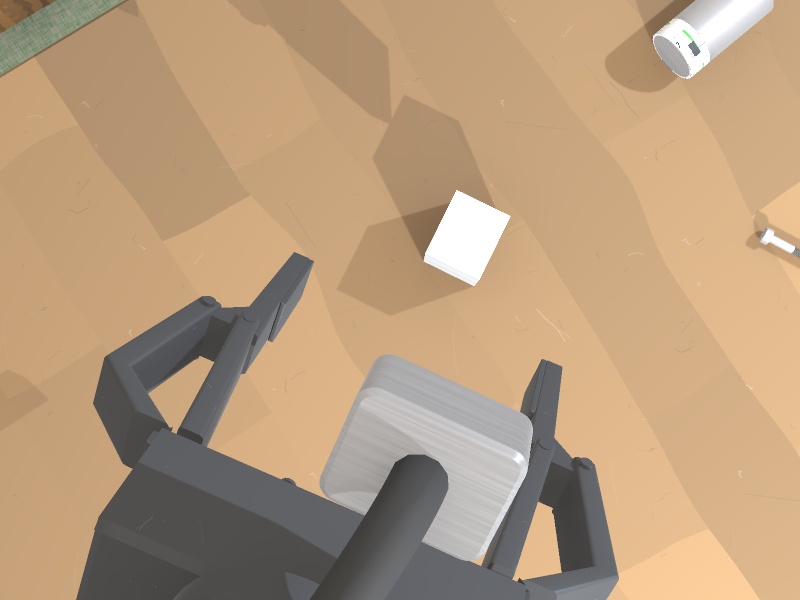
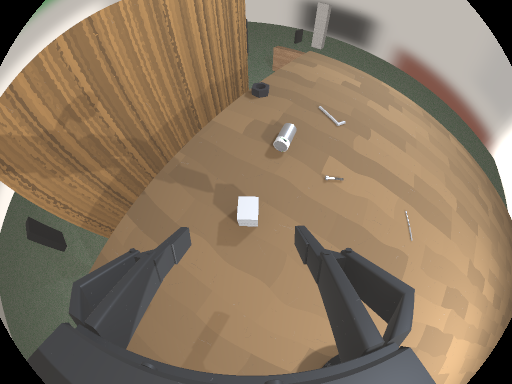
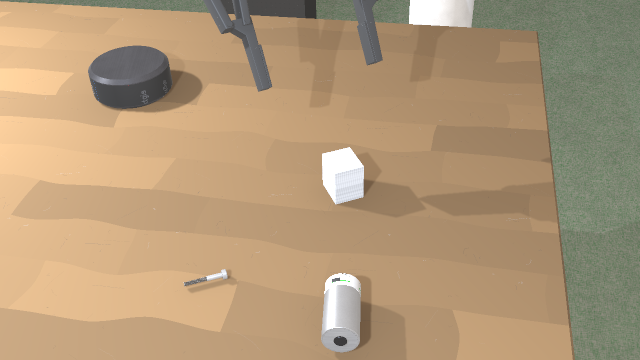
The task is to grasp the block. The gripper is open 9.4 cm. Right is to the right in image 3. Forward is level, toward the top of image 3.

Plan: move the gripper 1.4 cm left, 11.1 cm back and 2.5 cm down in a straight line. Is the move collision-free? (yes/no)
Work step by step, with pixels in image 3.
Path of the gripper's tip: (321, 75) to (303, 178)
Height above the table: 9.0 cm to 6.5 cm
Nothing is in the way.
Answer: yes
